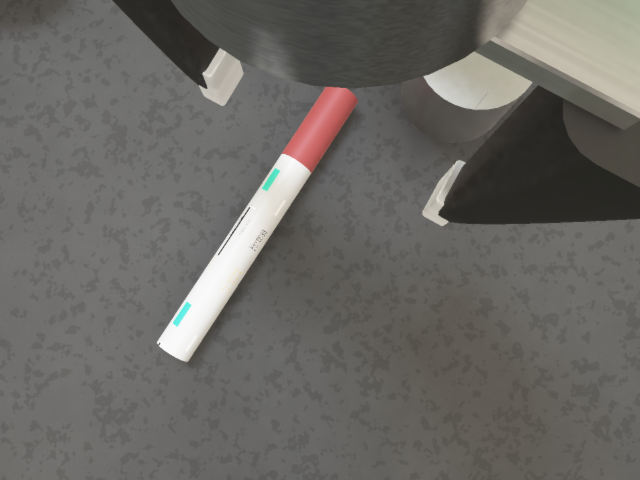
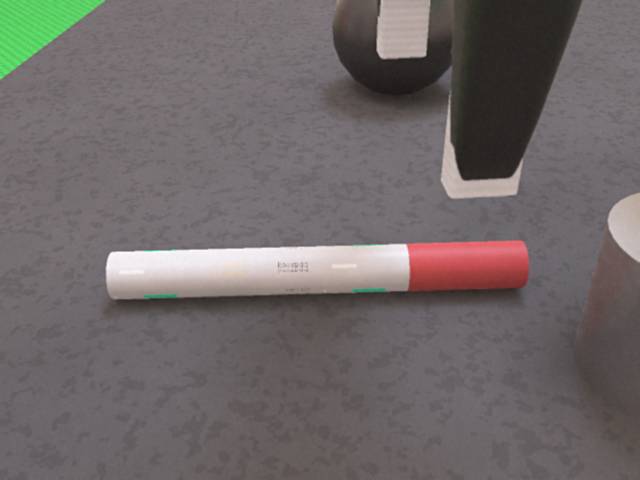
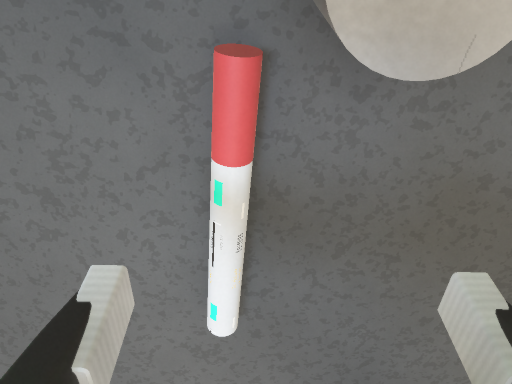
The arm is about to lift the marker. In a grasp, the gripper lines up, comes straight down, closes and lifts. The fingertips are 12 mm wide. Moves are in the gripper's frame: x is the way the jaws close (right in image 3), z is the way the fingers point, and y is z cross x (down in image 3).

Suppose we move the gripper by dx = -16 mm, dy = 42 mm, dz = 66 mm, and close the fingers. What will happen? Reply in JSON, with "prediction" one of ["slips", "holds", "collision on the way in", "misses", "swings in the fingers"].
{"prediction": "holds"}

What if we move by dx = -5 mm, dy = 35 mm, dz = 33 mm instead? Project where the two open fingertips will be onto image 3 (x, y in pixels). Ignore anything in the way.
(156, 283) and (369, 287)

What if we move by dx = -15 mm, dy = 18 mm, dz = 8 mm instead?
(96, 308) and (364, 312)

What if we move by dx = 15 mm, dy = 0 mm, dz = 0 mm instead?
(191, 286) and (502, 292)

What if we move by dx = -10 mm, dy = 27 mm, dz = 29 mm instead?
(136, 277) and (362, 282)

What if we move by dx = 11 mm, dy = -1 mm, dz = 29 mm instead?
(191, 211) and (443, 217)
